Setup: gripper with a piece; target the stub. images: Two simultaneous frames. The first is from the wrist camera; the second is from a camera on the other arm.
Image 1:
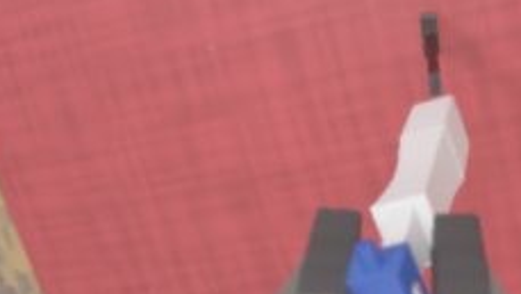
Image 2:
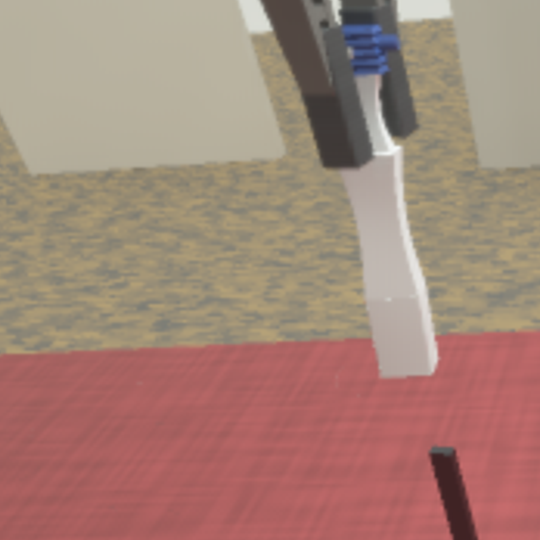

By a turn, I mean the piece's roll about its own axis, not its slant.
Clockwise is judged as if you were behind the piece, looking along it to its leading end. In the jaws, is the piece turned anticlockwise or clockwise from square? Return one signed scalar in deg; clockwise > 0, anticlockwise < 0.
-21
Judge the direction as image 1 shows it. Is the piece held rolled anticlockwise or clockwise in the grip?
Anticlockwise
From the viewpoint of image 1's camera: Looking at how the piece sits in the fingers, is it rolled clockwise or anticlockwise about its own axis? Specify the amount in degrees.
21° anticlockwise
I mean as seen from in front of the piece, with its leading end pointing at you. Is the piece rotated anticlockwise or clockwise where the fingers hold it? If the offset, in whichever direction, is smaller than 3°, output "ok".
Clockwise
